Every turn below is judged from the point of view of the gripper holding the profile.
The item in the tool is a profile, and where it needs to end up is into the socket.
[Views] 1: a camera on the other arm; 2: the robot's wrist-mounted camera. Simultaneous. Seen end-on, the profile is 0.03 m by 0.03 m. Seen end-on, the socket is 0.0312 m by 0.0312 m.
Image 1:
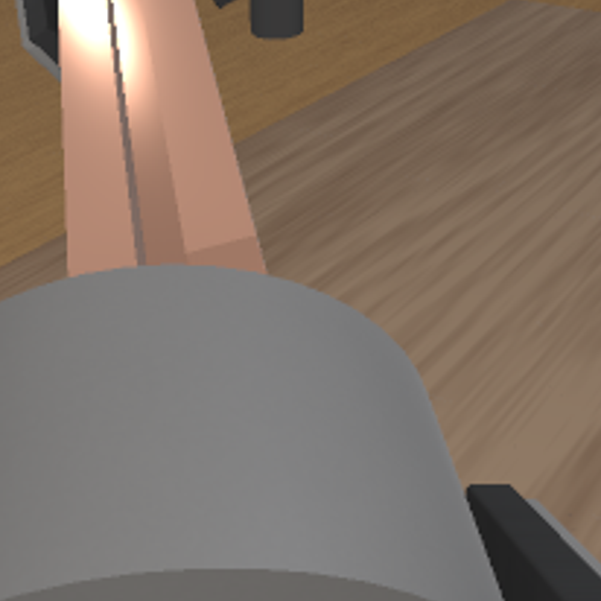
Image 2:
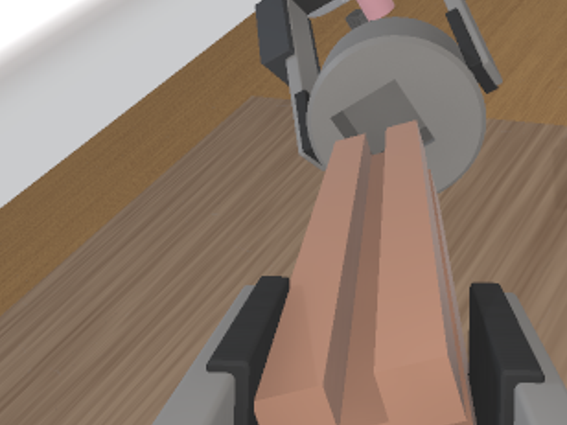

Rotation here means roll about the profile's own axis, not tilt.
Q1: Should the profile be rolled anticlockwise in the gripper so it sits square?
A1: no

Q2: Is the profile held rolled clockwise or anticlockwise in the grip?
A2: anticlockwise

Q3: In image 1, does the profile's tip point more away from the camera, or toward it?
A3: toward
